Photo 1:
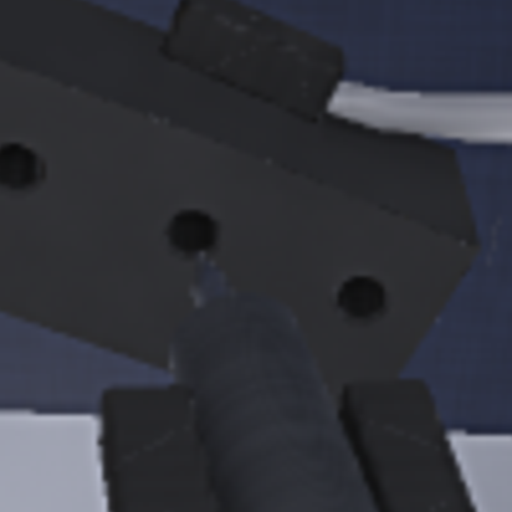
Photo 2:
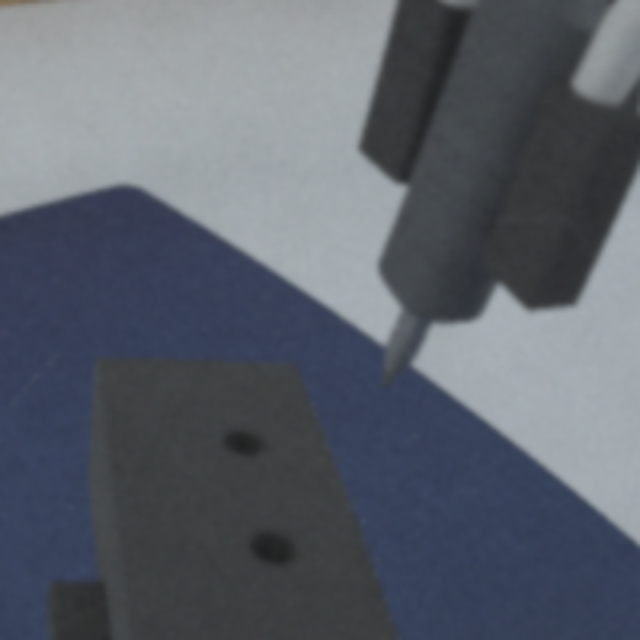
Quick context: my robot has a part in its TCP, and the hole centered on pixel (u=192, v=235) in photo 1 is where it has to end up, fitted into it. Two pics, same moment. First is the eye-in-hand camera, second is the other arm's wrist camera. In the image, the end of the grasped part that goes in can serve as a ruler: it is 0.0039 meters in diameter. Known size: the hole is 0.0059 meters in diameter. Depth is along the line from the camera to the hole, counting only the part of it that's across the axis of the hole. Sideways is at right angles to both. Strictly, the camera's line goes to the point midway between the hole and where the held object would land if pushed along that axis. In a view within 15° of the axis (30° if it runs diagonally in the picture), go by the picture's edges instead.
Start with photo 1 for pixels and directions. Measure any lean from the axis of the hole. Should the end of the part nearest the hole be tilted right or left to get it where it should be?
right
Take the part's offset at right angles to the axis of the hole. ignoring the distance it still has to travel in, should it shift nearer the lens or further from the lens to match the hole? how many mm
further from the lens, 11 mm
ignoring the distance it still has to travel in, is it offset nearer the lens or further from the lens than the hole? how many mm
nearer the lens, 11 mm
